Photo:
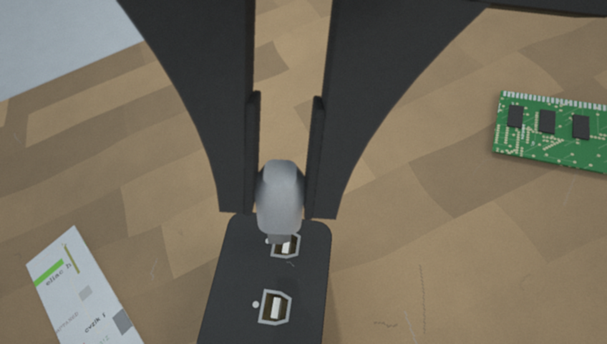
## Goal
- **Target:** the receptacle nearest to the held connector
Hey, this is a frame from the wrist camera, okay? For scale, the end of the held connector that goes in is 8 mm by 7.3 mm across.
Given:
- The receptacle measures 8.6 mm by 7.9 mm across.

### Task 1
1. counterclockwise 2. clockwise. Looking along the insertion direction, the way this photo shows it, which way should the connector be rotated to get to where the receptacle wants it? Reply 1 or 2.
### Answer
2
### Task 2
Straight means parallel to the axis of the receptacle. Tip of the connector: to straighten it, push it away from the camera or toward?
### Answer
Away
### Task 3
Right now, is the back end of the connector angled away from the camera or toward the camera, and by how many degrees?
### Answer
Away from the camera, 8.2 degrees
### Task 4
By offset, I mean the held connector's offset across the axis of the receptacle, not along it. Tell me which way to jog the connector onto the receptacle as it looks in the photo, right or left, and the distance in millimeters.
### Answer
Right, 1.4 millimeters
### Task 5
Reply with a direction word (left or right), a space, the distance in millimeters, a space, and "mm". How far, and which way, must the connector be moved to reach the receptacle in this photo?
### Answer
right 1.4 mm
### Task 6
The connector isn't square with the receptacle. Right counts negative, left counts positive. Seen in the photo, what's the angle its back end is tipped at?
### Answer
-4.5°
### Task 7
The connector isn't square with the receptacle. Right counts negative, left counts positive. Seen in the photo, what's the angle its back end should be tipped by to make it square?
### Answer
4.5°
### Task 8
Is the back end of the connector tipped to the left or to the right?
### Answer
right
